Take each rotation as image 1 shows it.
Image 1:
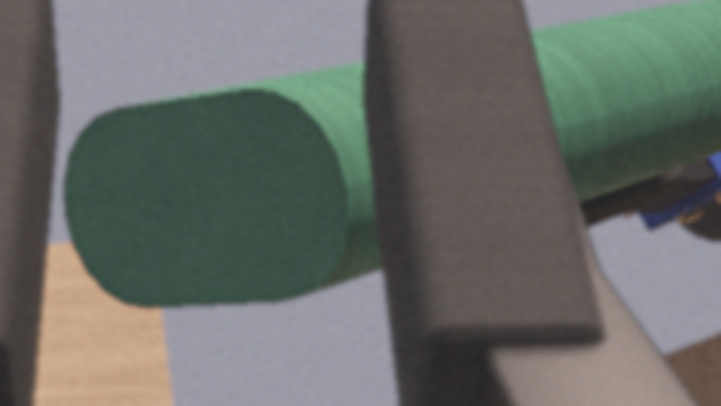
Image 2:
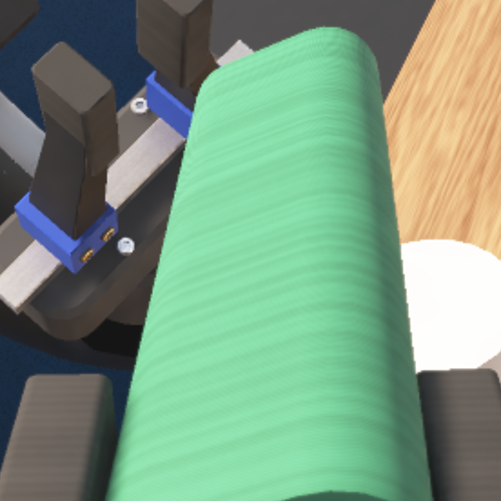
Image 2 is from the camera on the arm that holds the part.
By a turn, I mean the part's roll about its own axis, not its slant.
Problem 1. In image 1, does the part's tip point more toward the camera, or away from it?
Toward
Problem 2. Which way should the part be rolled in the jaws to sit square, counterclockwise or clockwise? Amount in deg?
23 deg counterclockwise
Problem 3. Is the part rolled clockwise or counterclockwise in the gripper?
Clockwise
